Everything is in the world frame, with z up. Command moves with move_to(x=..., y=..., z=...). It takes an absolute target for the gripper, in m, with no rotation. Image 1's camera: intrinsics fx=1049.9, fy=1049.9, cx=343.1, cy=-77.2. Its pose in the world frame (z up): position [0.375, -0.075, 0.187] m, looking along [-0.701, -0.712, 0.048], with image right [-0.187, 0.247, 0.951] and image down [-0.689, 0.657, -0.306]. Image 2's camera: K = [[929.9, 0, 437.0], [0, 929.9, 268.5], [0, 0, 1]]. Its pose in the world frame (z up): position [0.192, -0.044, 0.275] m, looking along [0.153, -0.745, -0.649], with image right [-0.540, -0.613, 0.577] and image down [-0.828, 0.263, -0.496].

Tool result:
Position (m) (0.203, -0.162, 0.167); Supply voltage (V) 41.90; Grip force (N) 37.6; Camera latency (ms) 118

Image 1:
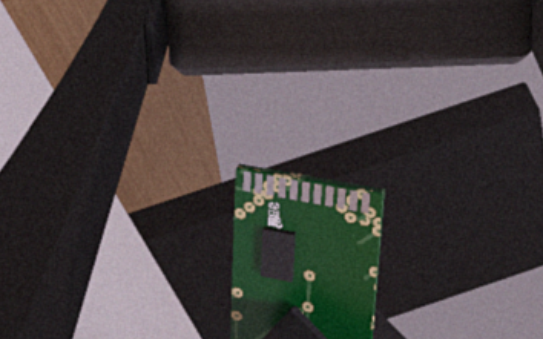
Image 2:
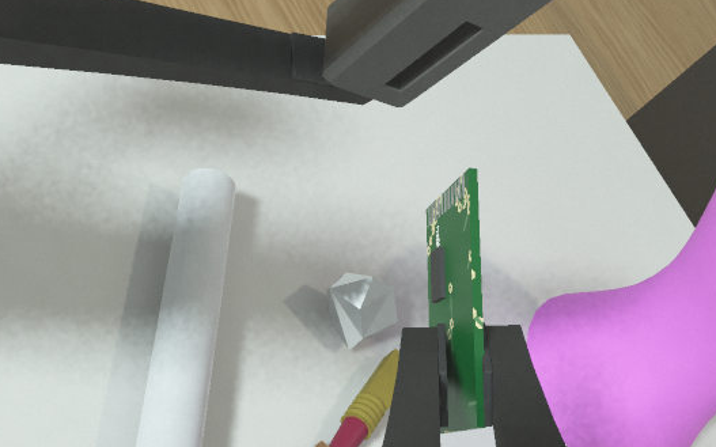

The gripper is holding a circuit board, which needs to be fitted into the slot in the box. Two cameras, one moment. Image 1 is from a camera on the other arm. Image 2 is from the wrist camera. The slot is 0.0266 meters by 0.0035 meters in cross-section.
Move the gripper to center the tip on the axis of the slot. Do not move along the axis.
move_to(x=0.206, y=-0.158, z=0.167)

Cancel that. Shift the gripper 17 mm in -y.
move_to(x=0.203, y=-0.179, z=0.167)
